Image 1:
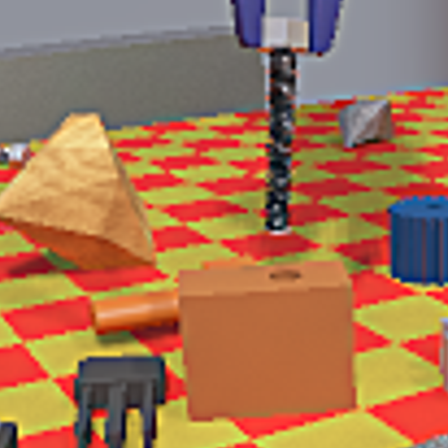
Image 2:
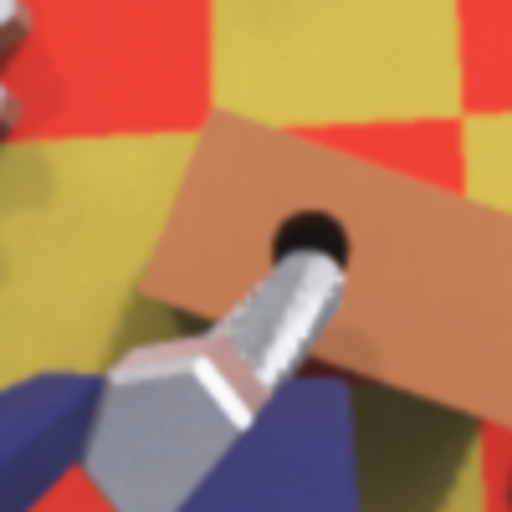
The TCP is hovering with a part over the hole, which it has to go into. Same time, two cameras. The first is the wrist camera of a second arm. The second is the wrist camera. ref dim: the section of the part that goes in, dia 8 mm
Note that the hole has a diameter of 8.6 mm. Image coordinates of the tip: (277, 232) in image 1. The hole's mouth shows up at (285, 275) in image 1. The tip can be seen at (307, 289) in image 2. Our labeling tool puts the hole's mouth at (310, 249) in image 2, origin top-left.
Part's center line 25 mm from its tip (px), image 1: (280, 135)
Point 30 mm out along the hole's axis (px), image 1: (280, 160)
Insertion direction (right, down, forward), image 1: [0.03, 0.96, 0.27]
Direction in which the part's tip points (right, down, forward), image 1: [-0.03, 1.00, -0.01]
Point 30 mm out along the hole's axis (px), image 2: (309, 238)
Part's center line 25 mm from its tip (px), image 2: (254, 350)
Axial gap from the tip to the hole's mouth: 10.3 mm
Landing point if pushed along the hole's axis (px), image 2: (307, 291)
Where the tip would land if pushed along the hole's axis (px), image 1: (278, 271)
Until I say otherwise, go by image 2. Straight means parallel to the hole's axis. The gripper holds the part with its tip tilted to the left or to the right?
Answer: The tip is tilted to the right.
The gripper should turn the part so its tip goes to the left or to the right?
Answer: So the tip goes to the left.
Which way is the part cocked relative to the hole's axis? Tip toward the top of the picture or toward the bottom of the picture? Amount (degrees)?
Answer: 13 degrees up
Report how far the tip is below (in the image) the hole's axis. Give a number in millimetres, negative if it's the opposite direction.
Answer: 4.3
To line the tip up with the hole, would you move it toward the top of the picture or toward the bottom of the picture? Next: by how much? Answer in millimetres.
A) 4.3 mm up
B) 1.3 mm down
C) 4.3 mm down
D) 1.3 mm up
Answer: A
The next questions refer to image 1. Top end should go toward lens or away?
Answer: toward
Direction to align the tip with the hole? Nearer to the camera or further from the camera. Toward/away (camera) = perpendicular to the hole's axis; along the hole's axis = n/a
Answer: Nearer
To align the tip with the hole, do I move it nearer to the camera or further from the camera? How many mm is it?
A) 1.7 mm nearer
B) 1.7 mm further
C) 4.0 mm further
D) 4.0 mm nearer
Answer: D
